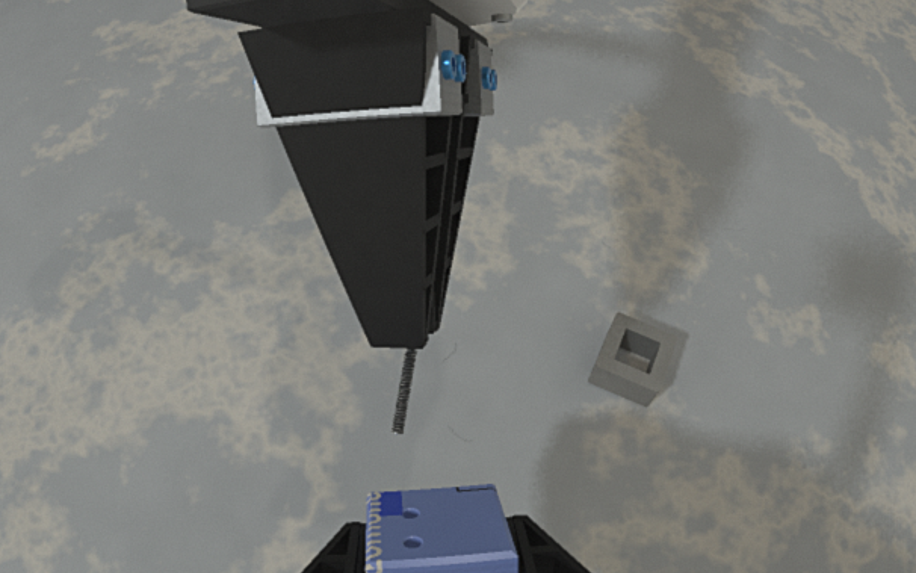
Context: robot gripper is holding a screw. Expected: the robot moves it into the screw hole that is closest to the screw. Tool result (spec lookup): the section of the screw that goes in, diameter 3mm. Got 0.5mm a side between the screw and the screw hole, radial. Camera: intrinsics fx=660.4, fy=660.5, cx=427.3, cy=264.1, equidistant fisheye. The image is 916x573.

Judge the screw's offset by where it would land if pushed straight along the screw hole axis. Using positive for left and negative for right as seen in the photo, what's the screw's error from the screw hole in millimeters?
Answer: +1.7 mm
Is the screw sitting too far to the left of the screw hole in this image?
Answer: Yes
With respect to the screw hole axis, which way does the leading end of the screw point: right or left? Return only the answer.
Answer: Left
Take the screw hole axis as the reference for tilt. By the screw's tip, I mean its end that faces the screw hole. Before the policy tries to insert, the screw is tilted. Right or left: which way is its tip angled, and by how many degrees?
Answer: Left, 13 degrees
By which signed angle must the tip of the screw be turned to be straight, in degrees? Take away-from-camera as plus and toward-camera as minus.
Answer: +13°
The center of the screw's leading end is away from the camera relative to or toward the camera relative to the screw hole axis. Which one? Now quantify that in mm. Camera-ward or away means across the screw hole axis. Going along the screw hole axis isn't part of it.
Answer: 0.9 mm away
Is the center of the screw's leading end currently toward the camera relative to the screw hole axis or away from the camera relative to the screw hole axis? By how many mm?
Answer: 0.9 mm away
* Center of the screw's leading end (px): (397, 433)
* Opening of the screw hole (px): (410, 513)
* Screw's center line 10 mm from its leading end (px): (404, 390)
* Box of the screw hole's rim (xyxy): [401, 508, 418, 517]
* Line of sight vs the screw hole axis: 56°
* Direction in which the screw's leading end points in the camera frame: [-0.17, 0.99, -0.03]
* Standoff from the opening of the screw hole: 21.2 mm
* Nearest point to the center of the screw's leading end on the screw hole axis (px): (405, 434)
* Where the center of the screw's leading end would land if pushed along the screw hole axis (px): (402, 511)
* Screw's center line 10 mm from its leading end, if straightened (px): (394, 392)
